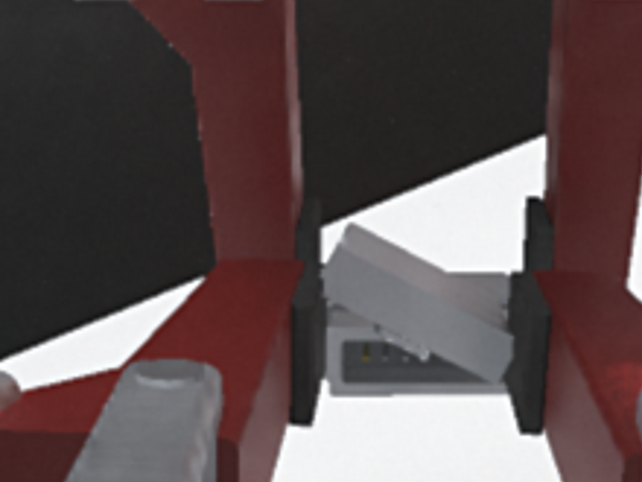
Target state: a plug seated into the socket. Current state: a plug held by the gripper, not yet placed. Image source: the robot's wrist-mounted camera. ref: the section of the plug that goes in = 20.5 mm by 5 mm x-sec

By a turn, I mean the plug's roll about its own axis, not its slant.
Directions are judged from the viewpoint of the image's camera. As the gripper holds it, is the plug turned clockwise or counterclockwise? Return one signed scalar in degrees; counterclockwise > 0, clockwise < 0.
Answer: -26
